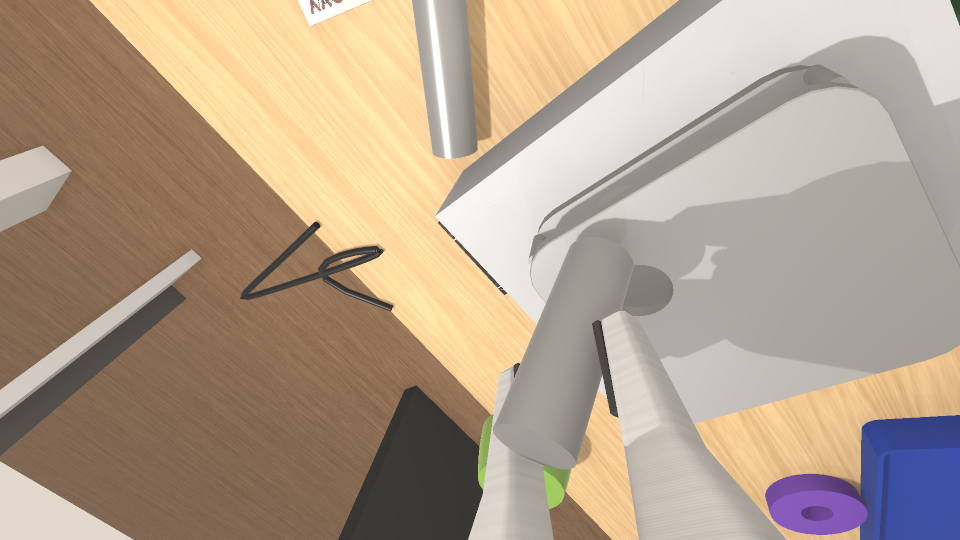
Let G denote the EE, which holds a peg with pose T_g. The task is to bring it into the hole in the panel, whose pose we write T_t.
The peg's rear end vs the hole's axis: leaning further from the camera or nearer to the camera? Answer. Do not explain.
Further
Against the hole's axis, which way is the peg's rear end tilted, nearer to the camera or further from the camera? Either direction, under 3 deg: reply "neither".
Further
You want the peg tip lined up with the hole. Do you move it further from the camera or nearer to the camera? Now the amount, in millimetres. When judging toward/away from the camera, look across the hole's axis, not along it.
Further, 16.8 mm
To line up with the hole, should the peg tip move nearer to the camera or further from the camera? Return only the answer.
Further
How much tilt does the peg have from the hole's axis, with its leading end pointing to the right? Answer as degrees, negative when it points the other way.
15.0
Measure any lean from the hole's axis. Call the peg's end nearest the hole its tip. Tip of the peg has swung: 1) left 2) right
2
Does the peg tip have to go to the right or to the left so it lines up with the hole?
Right
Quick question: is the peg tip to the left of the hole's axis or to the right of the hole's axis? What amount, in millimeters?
Left, 11.0 mm
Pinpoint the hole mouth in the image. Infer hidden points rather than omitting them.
(638, 291)
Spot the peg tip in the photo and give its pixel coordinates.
(599, 261)
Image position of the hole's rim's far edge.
(639, 316)
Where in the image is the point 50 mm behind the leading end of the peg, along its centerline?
(546, 410)
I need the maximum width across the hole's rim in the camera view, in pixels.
68 px
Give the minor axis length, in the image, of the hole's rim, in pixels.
51 px
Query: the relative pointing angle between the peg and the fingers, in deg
24.3 deg
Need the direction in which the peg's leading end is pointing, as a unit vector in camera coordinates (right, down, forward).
[0.41, -0.71, 0.57]
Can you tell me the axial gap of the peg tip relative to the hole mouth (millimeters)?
6.0 mm
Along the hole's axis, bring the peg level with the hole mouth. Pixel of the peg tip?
(599, 250)
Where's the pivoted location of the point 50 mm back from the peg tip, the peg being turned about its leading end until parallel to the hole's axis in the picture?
(599, 392)
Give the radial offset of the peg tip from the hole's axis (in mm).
20.1 mm
